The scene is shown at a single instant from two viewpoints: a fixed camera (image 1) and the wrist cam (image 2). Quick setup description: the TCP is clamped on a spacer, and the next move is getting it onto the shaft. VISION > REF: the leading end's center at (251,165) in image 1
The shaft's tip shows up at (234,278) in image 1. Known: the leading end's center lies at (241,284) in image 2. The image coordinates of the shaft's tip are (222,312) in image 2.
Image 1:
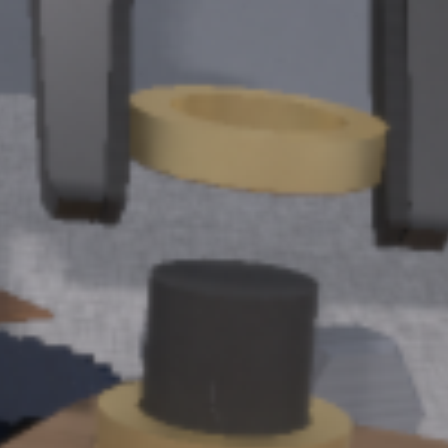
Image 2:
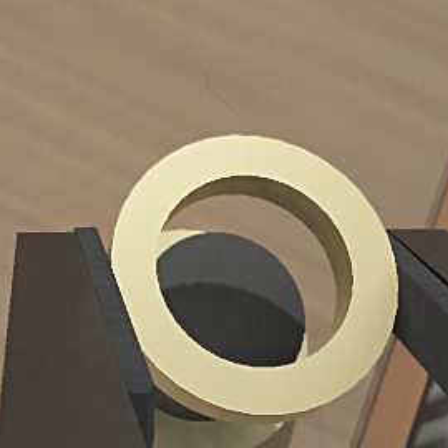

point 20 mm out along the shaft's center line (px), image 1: (249,63)
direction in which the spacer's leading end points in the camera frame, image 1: [-0.09, 0.99, 0.15]
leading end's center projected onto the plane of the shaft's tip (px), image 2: (213,312)
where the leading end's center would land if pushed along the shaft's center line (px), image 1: (243,278)
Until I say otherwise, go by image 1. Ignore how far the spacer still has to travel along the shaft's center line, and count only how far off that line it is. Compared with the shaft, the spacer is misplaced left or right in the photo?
Right
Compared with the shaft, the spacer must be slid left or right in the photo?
Left
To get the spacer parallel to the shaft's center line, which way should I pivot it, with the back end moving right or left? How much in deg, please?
left, 2°
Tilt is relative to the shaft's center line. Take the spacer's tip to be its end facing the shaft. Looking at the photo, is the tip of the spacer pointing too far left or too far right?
It's pointing too far left.
